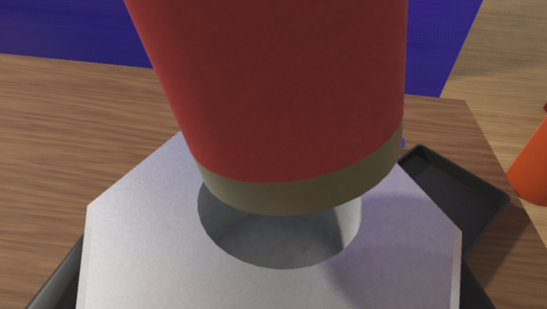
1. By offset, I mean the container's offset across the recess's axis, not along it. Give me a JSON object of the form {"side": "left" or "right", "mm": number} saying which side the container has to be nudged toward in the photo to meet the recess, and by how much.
{"side": "left", "mm": 2.9}
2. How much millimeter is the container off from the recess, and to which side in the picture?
2.9 mm to the right
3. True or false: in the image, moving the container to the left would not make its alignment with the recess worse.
True
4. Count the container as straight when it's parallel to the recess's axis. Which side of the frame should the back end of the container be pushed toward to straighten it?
Right
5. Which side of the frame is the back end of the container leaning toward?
Left
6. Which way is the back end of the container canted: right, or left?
It's canted left.
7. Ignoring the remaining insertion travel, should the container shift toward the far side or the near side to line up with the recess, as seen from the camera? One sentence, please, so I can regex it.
It should shift toward the far side.
